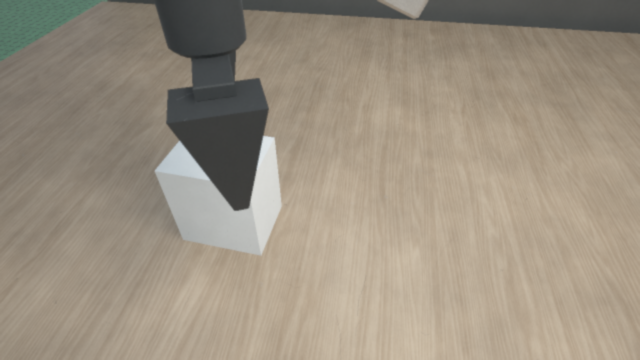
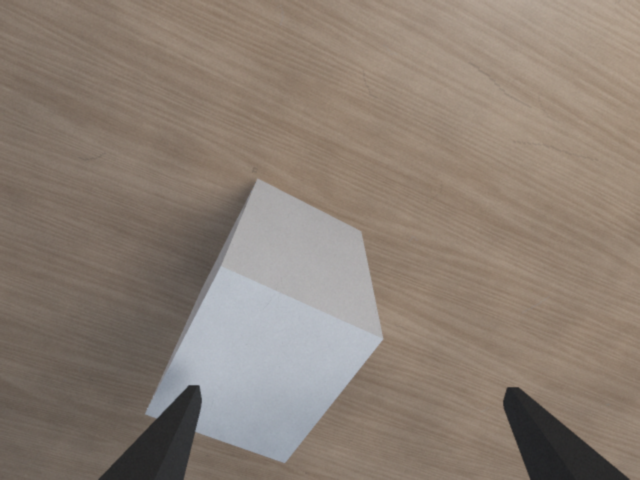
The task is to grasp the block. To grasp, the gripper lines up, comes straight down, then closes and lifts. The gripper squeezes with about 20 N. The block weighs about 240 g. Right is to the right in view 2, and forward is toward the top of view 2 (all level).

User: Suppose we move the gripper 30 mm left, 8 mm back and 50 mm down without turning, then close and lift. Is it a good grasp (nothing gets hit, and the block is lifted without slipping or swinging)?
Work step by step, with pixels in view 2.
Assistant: Open fingertips: [160, 307] and [374, 309]
Their height above the table: 42 mm
Way in: clear.
The fingers overlap it by 34 mm from their tips.
Width at the pads: 70 mm
Once gripped, the pads press on it about 15° from head-on.
Weight: about 240 g
Center of mass: [270, 308], 3 mm horizontally from the middle of where it's gripped
The pads can hold that.
Answer: Yes
